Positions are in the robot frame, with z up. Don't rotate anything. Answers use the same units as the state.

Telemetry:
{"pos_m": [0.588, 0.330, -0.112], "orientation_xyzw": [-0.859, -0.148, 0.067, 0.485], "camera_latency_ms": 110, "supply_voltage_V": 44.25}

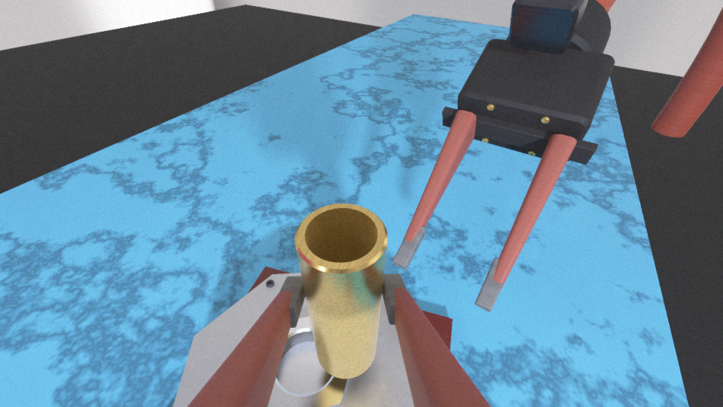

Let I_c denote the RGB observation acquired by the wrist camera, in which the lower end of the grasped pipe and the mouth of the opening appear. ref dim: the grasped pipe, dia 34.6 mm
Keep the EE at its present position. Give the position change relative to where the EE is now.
[0.000, 0.000, 0.000]
